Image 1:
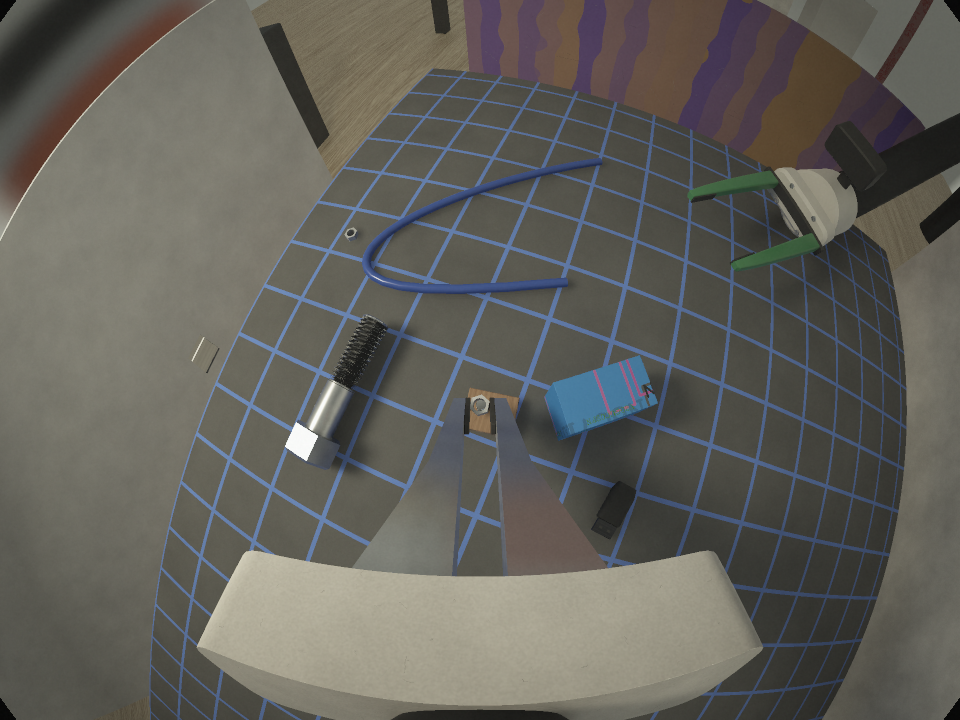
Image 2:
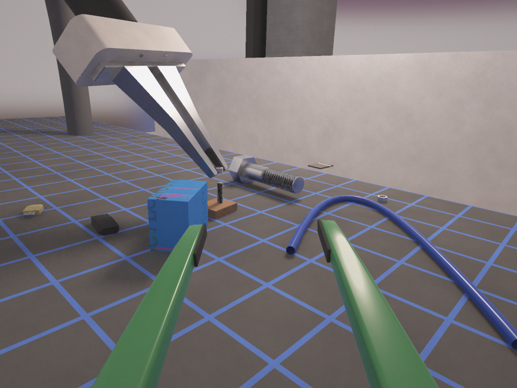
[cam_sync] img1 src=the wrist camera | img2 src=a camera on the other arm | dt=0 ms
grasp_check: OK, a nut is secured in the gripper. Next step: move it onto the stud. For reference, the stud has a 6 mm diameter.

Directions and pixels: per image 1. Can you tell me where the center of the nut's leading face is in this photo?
(480, 406)

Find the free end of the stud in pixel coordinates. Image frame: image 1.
(481, 404)

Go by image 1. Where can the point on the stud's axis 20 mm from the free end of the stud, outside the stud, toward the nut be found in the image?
(479, 397)

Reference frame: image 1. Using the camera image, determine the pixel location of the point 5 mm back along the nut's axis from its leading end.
(479, 404)

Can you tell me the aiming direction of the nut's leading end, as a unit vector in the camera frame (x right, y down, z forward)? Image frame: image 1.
[0.11, 0.30, 0.95]

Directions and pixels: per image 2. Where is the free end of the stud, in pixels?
(220, 182)

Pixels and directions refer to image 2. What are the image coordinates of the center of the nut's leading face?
(217, 172)

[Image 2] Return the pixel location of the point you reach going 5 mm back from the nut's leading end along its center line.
(217, 167)

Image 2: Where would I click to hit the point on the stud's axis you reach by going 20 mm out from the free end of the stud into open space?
(219, 161)

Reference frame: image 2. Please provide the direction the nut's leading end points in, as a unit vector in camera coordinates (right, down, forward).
[-0.05, 0.97, 0.25]

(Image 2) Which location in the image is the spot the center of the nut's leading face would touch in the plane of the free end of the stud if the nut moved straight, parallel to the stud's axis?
(217, 182)

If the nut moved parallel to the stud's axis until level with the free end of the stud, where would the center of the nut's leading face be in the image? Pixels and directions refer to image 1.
(481, 409)

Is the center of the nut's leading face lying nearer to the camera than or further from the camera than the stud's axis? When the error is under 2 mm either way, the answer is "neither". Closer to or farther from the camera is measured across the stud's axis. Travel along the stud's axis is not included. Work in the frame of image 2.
neither

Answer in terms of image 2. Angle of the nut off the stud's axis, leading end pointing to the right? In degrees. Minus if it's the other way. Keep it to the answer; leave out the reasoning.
-2
